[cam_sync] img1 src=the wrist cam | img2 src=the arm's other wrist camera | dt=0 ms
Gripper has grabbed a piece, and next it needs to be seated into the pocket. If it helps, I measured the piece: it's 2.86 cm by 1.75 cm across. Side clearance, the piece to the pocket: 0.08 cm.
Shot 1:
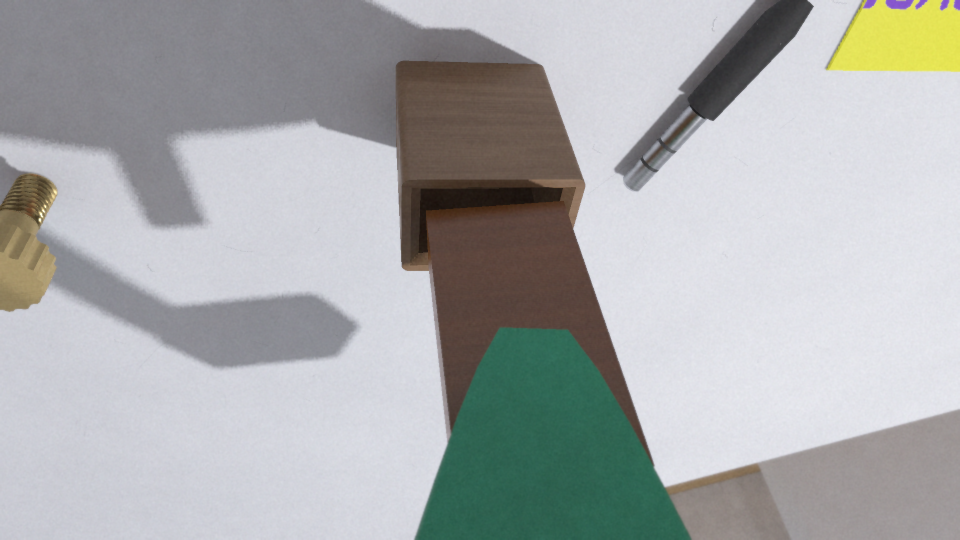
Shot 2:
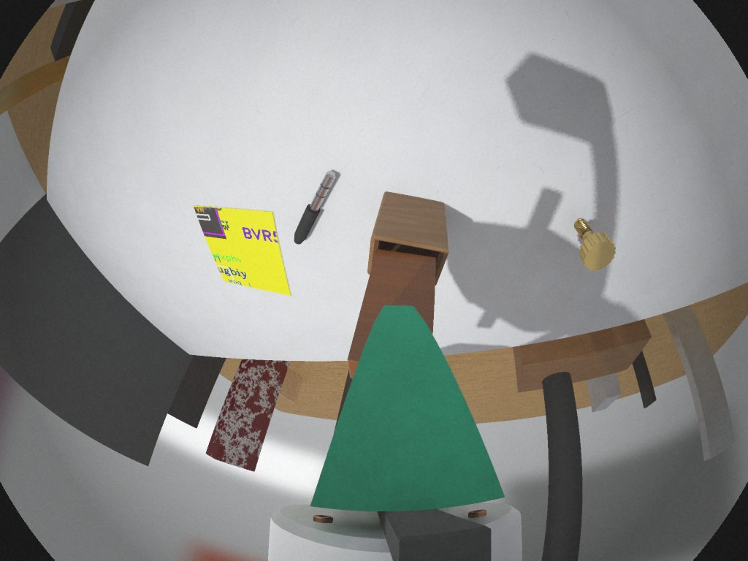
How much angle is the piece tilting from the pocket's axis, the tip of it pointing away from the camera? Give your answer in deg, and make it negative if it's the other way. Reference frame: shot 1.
1
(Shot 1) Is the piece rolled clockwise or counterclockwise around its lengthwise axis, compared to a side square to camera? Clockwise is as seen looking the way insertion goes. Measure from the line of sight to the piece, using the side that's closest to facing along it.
Clockwise
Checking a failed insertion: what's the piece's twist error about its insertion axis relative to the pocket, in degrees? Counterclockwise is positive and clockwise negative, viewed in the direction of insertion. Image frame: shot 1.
4°
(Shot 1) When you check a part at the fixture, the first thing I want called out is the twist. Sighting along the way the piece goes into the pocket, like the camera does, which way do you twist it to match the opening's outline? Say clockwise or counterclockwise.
clockwise
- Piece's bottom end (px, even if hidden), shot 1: (493, 234)
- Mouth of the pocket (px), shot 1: (489, 227)
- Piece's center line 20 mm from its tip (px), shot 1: (508, 305)
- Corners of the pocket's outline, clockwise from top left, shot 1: (421, 195), (565, 194), (548, 256), (419, 259)
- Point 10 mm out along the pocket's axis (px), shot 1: (495, 261)
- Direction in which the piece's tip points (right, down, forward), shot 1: [-0.13, -0.73, 0.67]
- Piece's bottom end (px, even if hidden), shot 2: (404, 265)
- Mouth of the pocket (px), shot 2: (405, 262)
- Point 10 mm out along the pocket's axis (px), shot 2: (404, 276)
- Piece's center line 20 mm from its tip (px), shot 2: (400, 295)
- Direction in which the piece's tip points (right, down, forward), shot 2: [0.18, -0.73, 0.66]
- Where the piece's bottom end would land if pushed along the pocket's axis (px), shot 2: (404, 262)
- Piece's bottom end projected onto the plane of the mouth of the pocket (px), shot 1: (492, 227)
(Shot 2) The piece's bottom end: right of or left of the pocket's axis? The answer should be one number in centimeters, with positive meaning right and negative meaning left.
-0.06
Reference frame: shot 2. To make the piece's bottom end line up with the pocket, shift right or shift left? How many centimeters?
Right, 0.06 cm
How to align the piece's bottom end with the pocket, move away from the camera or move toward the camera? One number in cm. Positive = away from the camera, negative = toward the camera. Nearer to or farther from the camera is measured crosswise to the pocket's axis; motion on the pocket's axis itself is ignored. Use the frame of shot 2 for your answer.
0.00
